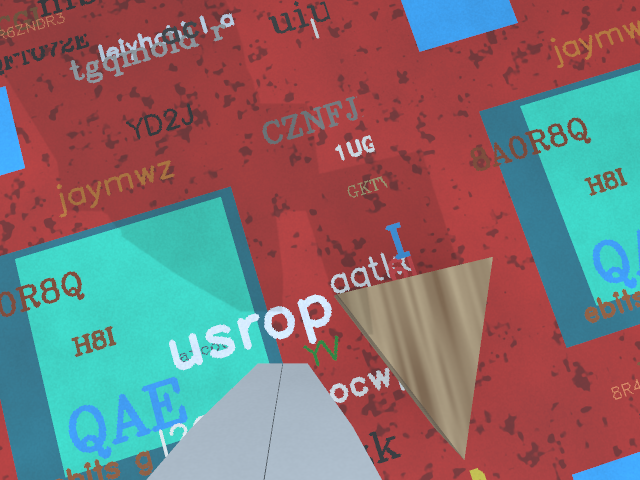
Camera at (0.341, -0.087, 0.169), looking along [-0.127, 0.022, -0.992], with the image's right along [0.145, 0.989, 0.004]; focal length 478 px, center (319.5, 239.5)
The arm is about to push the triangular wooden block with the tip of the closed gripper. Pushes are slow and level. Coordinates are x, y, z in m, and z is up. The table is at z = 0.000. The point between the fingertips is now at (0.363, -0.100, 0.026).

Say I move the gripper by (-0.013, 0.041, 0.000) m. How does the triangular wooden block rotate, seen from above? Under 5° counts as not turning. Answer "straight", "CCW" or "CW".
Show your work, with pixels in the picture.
The push goes from (283, 384) to (414, 317).
In the picture, it goes mostly right.
The center of mass is at (418, 331). Projected to the push's height, it's at (425, 333).
The push's line passes above the center of mass.
Pushing right, above the center of mass, turns it clockwise.
Answer: CW

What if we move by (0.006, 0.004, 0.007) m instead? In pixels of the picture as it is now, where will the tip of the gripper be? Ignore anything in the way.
(299, 407)

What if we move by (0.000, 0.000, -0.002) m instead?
(284, 383)

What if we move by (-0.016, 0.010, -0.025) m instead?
(312, 321)

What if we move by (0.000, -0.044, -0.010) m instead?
(144, 402)

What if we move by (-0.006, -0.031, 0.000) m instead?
(174, 379)
